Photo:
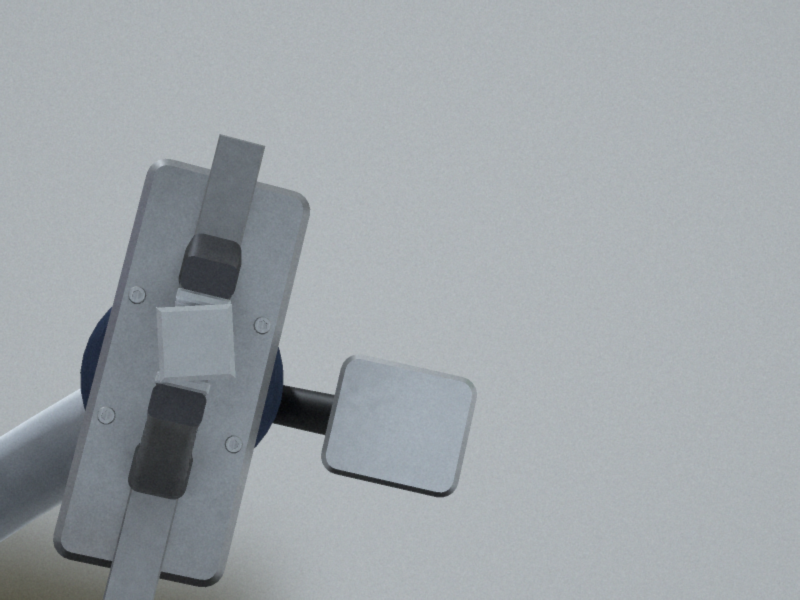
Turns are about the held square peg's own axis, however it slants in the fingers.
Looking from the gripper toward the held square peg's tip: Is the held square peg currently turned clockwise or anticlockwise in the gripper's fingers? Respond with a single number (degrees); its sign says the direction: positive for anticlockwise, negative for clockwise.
-17
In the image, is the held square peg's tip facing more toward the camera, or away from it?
Toward
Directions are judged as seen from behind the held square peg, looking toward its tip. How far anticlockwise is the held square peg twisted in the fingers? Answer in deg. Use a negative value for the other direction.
-17
